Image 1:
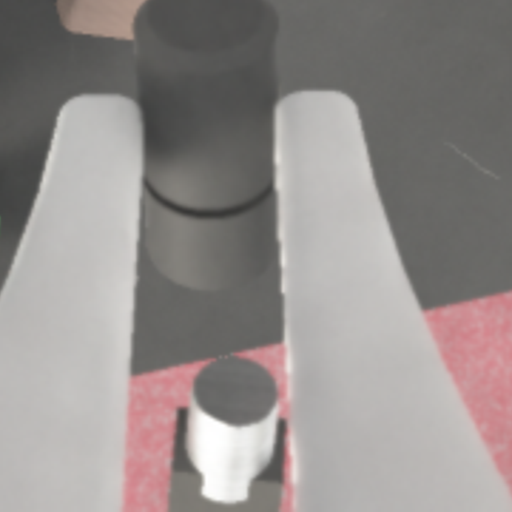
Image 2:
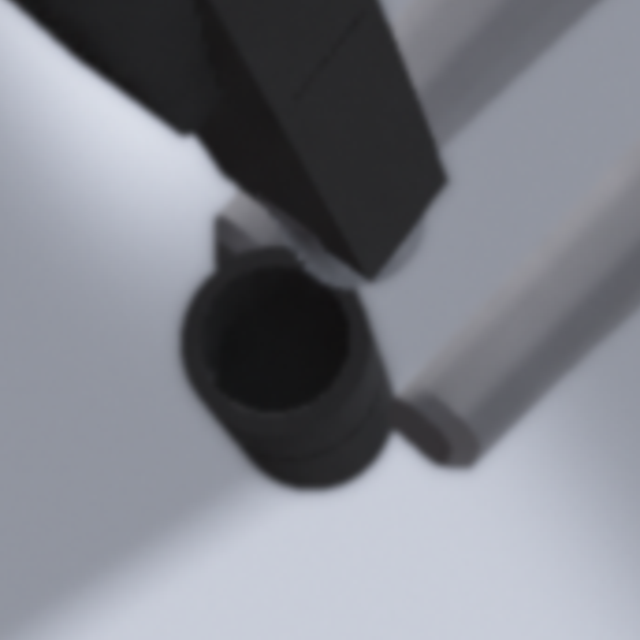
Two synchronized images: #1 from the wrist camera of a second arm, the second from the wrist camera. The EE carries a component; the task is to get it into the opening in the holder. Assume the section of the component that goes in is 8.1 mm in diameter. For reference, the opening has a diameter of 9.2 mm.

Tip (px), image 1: [235, 391]
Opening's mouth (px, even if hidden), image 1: [213, 238]
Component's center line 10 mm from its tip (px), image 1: [228, 457]
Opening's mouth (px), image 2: [274, 339]
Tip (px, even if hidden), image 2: [358, 222]
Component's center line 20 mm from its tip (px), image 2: [294, 103]
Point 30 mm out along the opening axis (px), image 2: [205, 215]
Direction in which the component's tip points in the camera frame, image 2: [0.09, 0.31, 0.95]
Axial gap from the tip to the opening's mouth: 12.0 mm
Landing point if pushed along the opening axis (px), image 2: [373, 270]
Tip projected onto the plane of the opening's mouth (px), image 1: [233, 301]

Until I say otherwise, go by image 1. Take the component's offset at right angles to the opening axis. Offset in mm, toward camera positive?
7.2 mm

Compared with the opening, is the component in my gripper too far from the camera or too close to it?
It's too close to the camera.

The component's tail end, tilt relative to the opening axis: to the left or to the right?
Left

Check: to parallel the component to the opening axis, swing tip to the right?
No
